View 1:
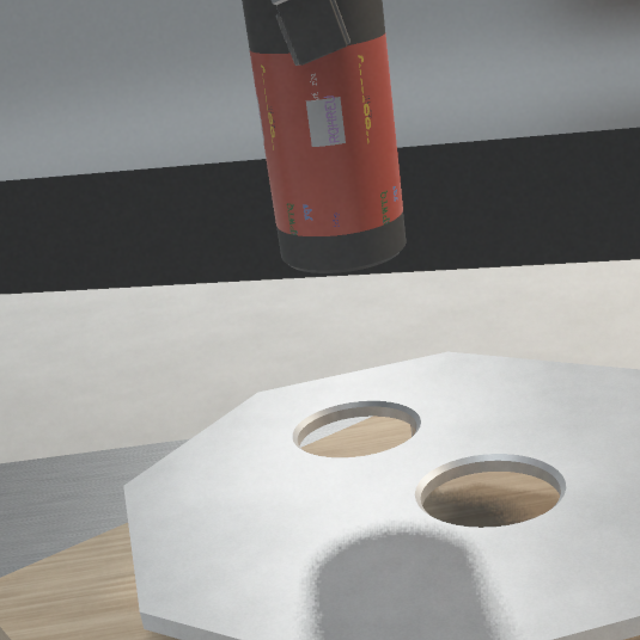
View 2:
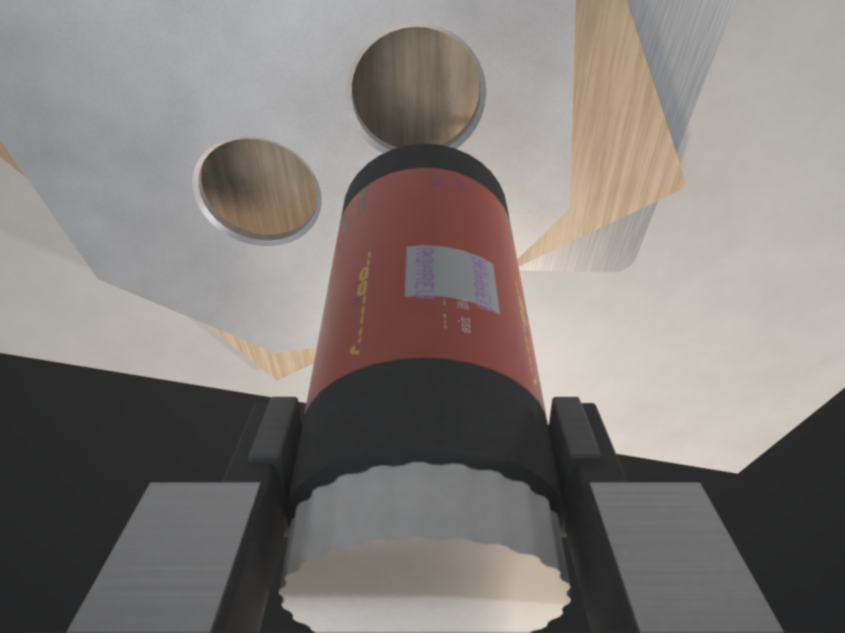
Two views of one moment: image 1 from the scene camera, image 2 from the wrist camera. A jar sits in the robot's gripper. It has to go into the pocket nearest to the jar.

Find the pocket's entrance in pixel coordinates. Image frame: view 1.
(356, 427)
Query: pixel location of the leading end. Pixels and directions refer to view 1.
(344, 252)
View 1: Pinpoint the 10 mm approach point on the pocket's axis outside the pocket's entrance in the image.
(353, 407)
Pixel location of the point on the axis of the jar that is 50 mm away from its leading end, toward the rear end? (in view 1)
(328, 130)
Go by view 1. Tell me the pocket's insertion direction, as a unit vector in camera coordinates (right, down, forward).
[0.12, 0.91, 0.41]
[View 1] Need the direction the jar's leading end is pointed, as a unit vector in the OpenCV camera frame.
[0.12, 0.89, 0.45]
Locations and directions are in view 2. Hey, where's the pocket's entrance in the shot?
(416, 97)
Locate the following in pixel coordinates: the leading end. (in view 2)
(425, 216)
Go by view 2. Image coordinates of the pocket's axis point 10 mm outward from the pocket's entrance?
(417, 108)
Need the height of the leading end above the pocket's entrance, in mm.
78.7 mm
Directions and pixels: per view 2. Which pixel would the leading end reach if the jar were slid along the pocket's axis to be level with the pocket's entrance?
(416, 109)
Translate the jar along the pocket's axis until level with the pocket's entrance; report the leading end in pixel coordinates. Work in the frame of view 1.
(367, 426)
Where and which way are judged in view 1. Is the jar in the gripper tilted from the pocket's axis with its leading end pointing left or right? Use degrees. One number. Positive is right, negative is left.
0
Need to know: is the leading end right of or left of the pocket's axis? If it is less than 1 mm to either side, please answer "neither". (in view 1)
right
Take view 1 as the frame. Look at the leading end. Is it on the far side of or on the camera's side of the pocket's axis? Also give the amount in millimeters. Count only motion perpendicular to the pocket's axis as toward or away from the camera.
far side, 0.2 mm
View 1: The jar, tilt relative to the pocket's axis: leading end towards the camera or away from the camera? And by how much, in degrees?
away, 3°
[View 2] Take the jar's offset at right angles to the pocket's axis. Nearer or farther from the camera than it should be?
farther
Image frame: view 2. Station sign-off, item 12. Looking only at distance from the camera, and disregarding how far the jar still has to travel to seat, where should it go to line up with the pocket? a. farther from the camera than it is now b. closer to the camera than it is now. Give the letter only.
b
